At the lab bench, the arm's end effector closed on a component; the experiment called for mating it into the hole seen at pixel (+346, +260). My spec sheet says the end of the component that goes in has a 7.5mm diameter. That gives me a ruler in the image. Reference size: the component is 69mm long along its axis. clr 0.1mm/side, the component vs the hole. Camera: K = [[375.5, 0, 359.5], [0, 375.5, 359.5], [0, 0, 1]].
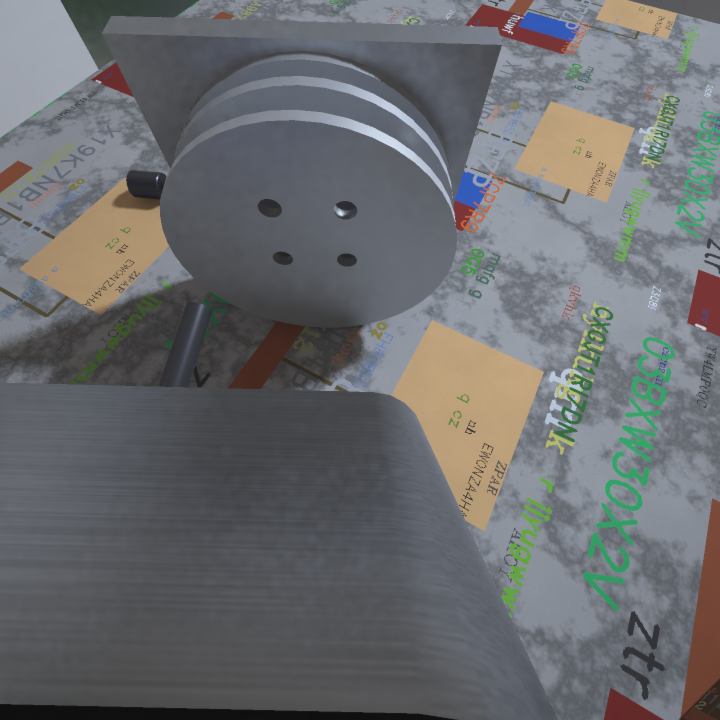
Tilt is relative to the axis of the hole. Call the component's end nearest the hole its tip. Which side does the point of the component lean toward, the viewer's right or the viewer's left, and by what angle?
The viewer's right, 7°
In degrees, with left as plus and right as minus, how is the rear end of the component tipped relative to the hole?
+7°
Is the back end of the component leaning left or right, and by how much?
Left, 7°
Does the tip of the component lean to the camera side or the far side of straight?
It leans to the camera side, by 11°.
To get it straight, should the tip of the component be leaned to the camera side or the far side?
Lean it 11° to the far side.
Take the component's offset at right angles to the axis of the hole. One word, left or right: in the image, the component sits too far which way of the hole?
left
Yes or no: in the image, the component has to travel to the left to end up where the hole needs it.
No
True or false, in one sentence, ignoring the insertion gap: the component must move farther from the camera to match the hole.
True, it must move farther from the camera.
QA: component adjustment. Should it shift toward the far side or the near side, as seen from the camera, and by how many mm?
Far side, 9.0 mm
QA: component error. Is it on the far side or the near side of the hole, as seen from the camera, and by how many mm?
Near side, 9.0 mm
